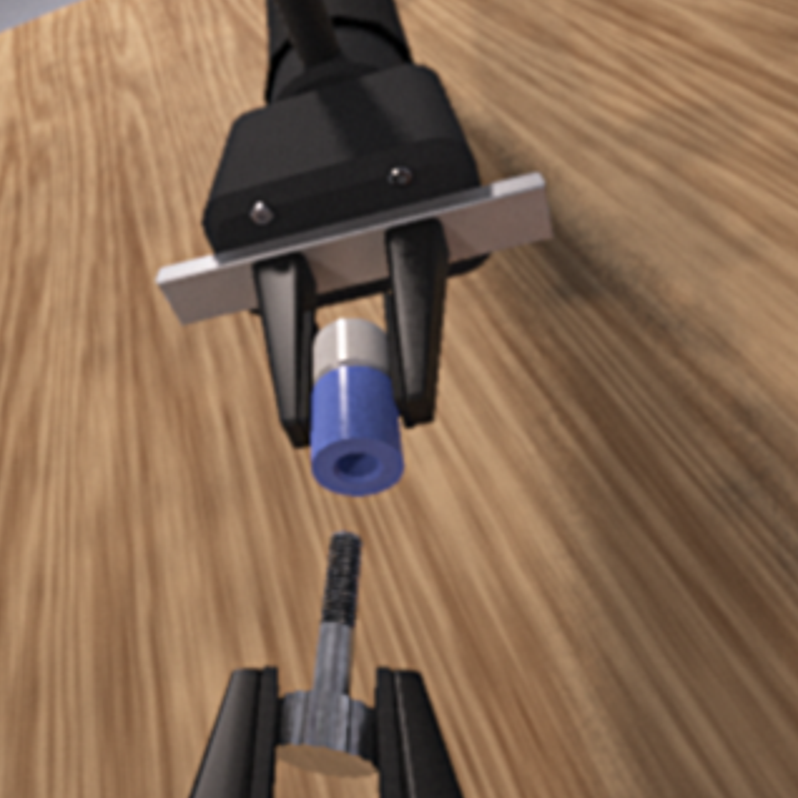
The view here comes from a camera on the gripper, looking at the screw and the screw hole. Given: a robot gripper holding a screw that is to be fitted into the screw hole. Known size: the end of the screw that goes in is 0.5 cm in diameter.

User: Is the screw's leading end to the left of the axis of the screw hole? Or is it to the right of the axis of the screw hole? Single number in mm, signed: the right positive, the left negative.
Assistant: -2
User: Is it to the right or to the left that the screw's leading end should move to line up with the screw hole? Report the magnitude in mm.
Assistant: Right, 2 mm
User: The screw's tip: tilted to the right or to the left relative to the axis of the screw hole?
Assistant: Right
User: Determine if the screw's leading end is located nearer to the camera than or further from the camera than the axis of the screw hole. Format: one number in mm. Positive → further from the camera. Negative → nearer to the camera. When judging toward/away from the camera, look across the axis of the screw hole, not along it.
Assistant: 0
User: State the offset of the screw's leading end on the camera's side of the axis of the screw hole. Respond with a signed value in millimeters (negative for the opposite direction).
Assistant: 0
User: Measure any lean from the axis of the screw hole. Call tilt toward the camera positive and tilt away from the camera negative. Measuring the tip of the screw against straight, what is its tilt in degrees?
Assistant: +5°
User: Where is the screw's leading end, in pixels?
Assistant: [346, 539]
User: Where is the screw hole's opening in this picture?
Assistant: [357, 468]
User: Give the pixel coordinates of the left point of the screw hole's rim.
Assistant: [337, 468]
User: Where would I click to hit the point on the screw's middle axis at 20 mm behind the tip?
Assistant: [329, 713]
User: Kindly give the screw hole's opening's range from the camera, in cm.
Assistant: 10.9 cm
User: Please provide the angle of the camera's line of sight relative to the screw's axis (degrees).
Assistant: 65°
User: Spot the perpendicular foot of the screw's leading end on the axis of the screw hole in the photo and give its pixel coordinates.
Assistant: [360, 539]
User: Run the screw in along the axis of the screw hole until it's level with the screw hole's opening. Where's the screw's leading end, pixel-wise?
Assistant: [345, 467]
